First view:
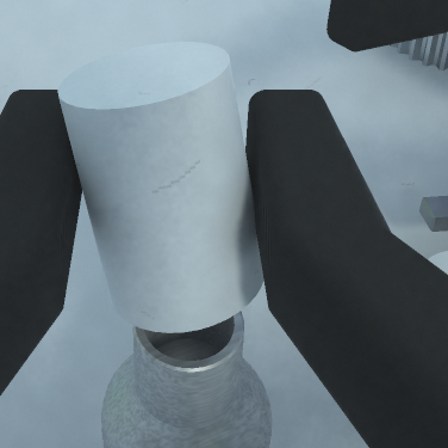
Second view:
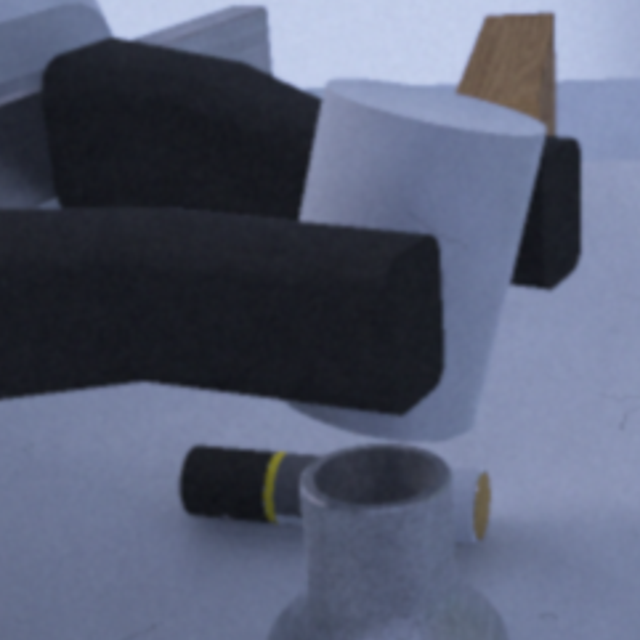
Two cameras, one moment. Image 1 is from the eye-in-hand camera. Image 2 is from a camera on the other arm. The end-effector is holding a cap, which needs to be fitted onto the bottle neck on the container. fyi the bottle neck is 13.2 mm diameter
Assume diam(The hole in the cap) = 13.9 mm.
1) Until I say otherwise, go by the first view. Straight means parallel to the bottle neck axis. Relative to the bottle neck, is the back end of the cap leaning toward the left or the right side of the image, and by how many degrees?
Toward the left side, 11.2 degrees
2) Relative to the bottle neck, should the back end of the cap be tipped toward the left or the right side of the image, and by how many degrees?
Toward the right side, 11.2 degrees
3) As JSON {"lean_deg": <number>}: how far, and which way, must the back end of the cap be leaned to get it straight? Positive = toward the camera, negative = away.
{"lean_deg": 10.7}
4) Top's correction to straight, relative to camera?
10.7° toward the camera.
